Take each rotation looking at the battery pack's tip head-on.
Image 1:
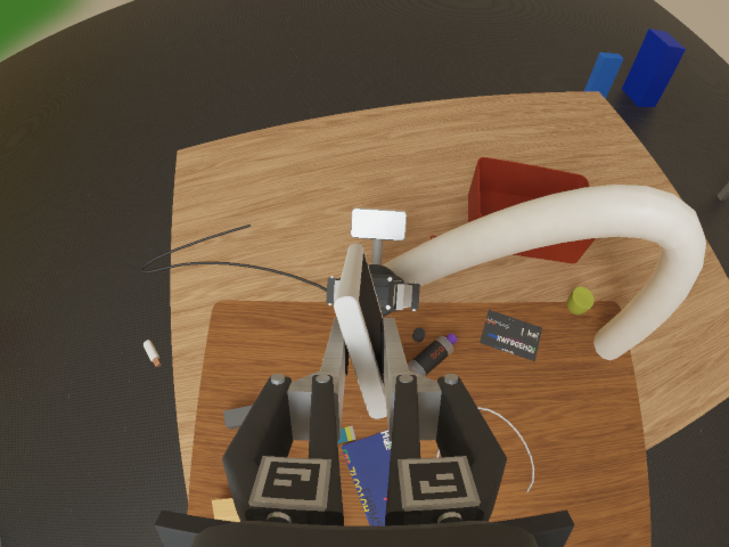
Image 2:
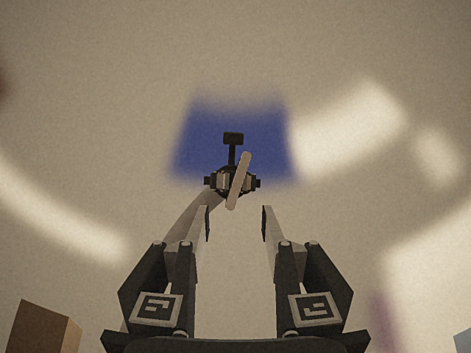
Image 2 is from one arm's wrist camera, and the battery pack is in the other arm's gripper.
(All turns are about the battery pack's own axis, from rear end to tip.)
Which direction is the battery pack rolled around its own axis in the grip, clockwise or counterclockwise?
clockwise
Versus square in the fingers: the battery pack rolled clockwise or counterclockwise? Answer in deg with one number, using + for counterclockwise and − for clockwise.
-15
